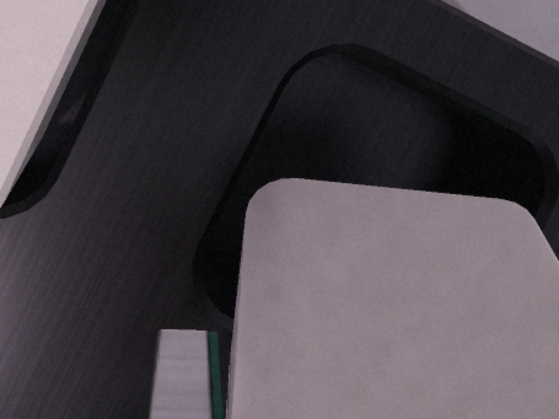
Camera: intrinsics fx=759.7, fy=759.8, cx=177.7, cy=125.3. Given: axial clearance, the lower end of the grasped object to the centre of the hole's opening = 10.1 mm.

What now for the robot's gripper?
Tilt the grasped object's tail end 10° to the right and 16° toward the top of the picture, pivoting on its leading end. Twist it 23° clockwise, as seen from its tail end. Shift the grasped object 3.8 mm to the right and 7.2 mm toward the top of the picture. Then guide it straight in.

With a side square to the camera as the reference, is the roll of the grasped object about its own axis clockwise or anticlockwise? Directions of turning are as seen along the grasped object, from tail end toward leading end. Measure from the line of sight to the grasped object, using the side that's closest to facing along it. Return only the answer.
Clockwise
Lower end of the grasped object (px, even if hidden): (372, 301)
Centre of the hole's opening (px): (377, 229)
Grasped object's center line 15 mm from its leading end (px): (386, 379)
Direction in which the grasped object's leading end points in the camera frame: [0.11, -0.43, 0.89]
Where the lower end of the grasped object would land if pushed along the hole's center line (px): (351, 275)
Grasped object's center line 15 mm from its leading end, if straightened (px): (412, 349)
